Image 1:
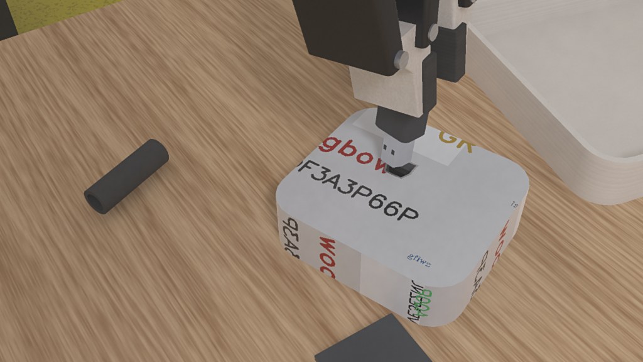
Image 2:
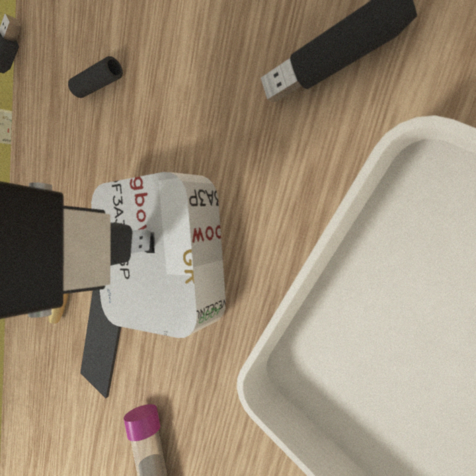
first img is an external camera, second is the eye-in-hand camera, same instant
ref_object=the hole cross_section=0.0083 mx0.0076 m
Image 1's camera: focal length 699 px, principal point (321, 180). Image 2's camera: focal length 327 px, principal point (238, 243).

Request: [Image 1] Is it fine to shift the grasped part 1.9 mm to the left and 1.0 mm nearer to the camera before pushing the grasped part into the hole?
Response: No. That move goes the wrong way. Swing the grasped part's rear end 4 degrees to the left and 7 degrees nearer to the camera, pivoting on its leading end. Roll it 13 degrees anticlockwise, as seen from its rear end. Move the grasped part 1.9 mm to the right and 1.0 mm nearer to the camera. Then guide it straight in.
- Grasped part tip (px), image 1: (394, 160)
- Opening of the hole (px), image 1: (399, 167)
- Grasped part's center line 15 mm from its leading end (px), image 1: (400, 121)
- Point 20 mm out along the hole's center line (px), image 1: (403, 120)
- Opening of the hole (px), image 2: (147, 243)
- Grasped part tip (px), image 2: (143, 239)
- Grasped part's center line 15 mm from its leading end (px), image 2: (115, 242)
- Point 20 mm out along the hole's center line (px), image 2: (105, 249)
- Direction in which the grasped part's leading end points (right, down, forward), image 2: [0.42, -0.11, 0.90]
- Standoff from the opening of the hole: 2.2 mm
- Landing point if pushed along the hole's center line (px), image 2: (147, 238)
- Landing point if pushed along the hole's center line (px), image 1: (393, 164)
